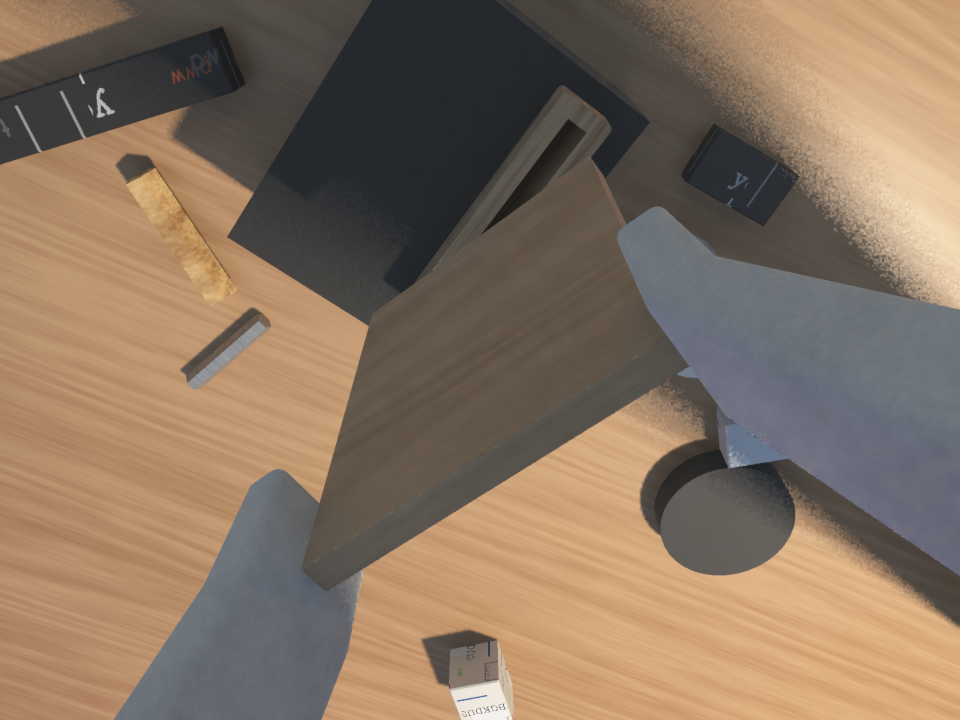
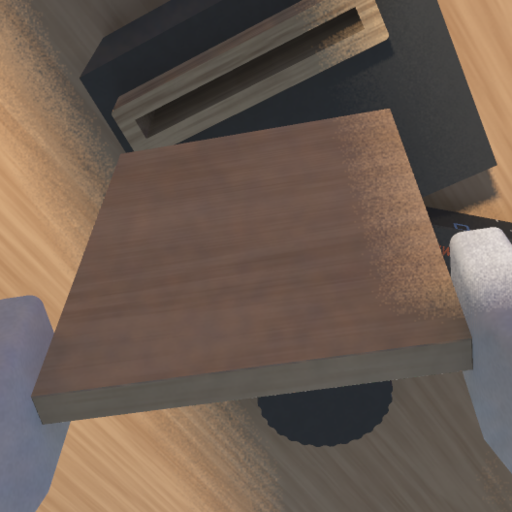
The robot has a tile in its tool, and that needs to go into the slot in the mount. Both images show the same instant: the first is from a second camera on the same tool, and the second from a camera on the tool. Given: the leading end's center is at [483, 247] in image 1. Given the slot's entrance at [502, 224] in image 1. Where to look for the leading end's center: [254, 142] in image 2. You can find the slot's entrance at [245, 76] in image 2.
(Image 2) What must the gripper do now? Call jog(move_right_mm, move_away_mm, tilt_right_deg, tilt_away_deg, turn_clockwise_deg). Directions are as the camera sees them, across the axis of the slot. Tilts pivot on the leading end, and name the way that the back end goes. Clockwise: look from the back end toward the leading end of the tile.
jog(-3.2, -6.1, 0, 0, -17)
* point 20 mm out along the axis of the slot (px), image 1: [504, 249]
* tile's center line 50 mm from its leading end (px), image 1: [483, 337]
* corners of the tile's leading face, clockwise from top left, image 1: [372, 314], [589, 155], [603, 175], [386, 330]
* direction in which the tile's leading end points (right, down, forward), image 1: [0.00, -0.46, 0.89]
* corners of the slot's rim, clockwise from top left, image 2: [134, 119], [355, 6], [364, 28], [146, 138]
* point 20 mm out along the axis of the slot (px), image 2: [243, 101]
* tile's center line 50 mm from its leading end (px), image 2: [251, 240]
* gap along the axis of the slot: 30.9 mm
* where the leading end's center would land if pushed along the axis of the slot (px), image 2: [256, 99]
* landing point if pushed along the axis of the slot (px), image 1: [482, 209]

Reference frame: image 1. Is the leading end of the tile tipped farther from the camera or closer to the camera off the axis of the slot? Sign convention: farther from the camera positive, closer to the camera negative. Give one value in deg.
0
